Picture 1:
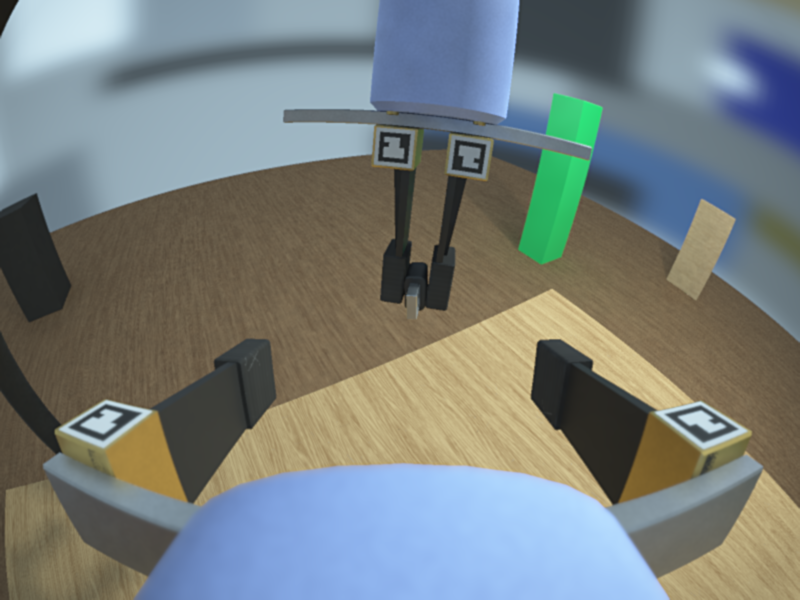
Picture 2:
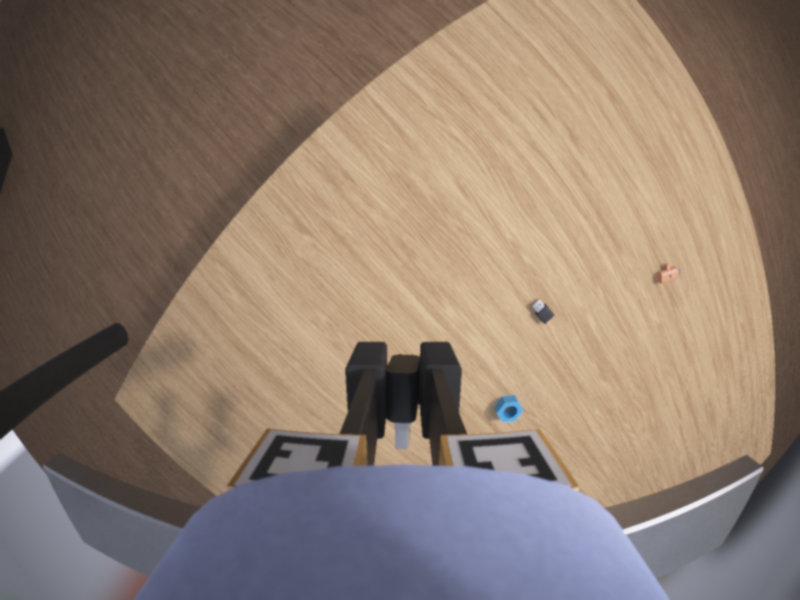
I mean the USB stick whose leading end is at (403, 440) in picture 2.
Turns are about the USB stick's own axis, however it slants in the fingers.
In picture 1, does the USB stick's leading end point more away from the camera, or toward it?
Toward

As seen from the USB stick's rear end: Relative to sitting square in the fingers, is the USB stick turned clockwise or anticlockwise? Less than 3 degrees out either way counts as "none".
Clockwise
